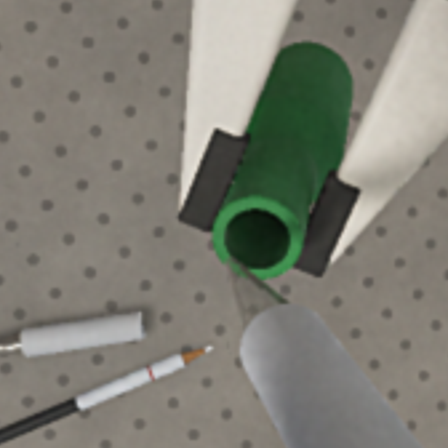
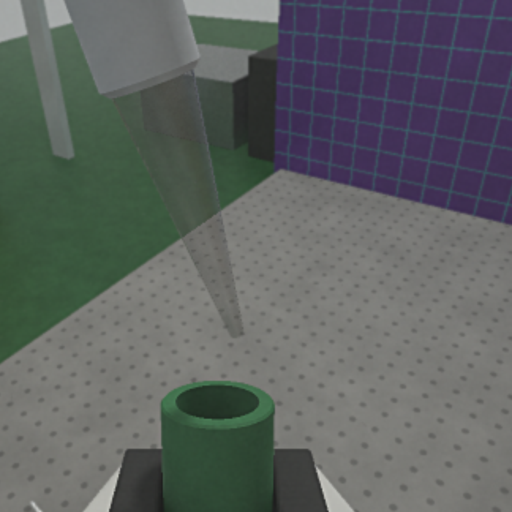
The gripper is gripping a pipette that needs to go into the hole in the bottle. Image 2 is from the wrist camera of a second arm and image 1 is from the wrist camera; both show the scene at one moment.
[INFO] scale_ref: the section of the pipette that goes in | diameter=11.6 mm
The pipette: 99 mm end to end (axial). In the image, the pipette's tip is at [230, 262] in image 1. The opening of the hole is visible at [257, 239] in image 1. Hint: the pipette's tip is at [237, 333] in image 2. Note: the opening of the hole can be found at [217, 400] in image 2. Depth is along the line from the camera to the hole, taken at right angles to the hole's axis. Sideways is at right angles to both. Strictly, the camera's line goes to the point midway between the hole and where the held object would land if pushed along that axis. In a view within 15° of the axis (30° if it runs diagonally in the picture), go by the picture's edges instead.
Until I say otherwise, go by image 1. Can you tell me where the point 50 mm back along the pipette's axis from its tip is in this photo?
[298, 367]
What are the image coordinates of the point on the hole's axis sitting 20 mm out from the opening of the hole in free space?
[243, 281]
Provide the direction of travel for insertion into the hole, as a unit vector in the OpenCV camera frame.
[0.01, -0.39, 0.92]
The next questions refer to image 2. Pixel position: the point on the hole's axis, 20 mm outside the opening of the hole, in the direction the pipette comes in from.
[216, 282]
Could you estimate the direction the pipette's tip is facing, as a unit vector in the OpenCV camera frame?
[0.31, 0.85, 0.42]
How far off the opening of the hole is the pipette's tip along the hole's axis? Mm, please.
11.0 mm
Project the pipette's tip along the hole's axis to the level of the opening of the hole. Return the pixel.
[237, 396]
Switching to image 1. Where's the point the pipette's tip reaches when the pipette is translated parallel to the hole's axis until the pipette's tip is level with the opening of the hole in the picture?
[238, 241]
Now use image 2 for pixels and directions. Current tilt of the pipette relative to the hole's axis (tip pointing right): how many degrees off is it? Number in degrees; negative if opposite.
+17
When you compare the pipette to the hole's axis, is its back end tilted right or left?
left
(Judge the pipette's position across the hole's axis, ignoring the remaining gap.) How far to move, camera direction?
2.0 mm toward the camera.
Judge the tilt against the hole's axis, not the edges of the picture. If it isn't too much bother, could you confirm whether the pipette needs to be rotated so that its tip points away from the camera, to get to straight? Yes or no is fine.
No
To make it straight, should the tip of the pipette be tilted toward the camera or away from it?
The tip should be tilted 14° toward the camera.
